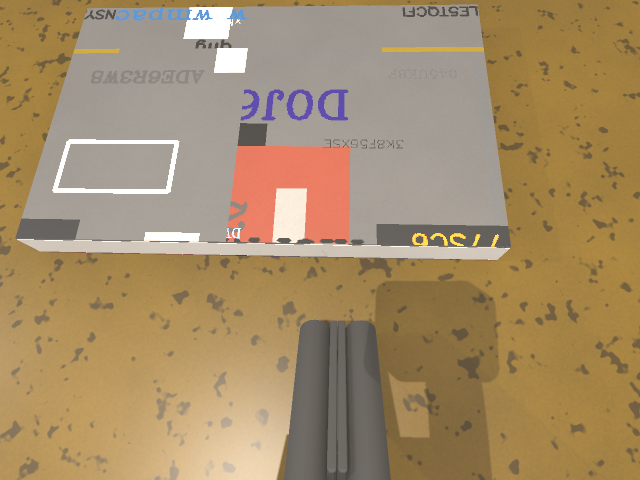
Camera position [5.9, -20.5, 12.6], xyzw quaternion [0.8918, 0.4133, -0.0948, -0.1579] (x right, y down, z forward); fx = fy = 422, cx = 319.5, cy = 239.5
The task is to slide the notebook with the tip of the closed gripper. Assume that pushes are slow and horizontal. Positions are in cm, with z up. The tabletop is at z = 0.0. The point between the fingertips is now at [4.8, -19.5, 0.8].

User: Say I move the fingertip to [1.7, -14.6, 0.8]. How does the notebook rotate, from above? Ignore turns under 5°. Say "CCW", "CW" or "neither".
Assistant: CCW

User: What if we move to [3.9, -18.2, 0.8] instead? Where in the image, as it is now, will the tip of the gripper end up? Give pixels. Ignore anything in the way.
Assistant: [351, 290]
